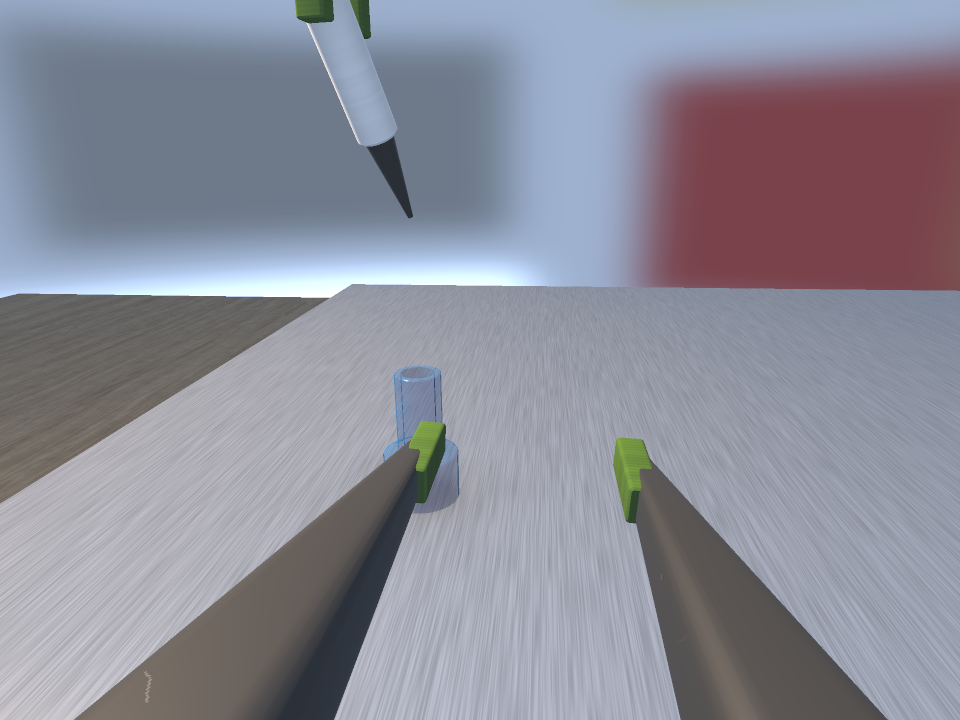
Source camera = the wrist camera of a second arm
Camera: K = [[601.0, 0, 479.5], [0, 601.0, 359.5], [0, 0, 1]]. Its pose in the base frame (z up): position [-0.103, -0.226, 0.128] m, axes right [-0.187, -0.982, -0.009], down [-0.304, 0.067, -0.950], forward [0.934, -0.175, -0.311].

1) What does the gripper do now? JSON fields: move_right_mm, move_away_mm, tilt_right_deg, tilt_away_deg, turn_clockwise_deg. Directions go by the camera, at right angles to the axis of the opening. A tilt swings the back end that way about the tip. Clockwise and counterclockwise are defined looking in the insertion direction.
{"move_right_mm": 0.0, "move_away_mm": 0.8, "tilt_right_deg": 18, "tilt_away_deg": 24, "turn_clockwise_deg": 0}

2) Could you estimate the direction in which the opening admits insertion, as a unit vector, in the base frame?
[0.00, 0.00, -1.00]

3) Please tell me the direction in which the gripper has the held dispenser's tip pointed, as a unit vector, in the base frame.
[0.37, -0.33, -0.87]

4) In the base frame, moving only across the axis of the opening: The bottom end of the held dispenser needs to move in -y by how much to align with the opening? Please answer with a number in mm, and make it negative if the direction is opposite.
0.1

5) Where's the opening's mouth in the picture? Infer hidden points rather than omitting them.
(417, 372)

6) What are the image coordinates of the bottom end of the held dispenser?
(410, 216)

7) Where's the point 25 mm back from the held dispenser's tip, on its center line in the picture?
(384, 150)

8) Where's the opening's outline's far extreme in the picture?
(417, 367)

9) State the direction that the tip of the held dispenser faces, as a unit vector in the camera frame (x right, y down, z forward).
[0.27, 0.69, 0.67]

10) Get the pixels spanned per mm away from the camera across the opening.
0.9

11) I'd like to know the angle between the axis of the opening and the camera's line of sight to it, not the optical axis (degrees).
71

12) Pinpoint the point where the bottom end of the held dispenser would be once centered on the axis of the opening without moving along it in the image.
(410, 216)

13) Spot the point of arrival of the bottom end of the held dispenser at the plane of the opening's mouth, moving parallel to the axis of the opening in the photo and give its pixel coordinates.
(417, 373)
